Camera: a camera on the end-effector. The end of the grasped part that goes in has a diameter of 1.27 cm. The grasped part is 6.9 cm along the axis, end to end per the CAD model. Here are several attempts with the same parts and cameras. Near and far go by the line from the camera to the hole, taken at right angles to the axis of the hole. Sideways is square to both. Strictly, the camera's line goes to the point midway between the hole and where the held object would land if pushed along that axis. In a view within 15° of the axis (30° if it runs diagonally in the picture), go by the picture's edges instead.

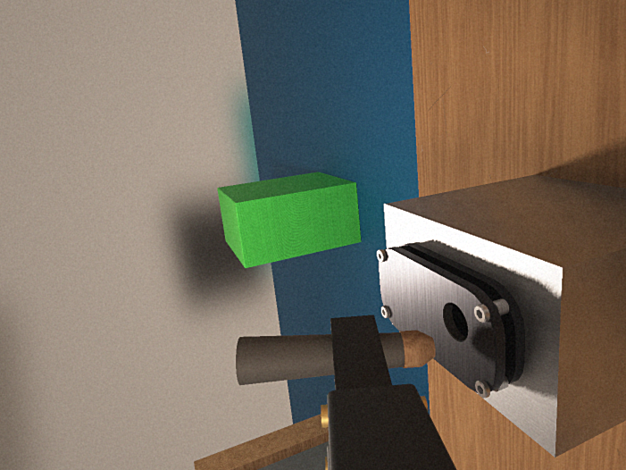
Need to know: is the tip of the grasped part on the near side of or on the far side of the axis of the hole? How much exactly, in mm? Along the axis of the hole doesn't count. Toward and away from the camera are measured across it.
4.9 mm to the far side
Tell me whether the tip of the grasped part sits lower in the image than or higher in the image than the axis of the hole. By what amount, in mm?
5.7 mm lower
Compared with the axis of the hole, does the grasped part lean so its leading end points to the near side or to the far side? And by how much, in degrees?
16° to the near side
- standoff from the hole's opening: 9.4 mm

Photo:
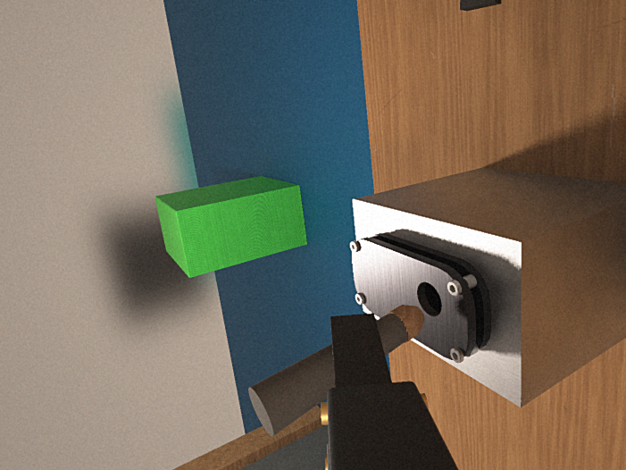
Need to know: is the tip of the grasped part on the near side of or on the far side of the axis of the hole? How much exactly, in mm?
2.1 mm to the near side
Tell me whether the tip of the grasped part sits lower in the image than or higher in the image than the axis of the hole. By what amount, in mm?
3.7 mm lower
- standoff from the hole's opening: 9.2 mm
